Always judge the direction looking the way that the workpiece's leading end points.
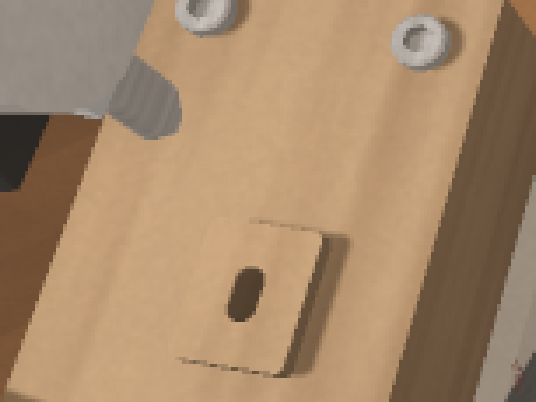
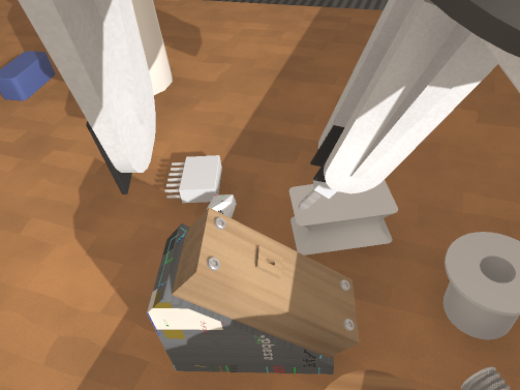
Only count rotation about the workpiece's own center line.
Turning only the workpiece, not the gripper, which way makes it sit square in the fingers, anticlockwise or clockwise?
Anticlockwise
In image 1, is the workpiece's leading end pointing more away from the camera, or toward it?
Away
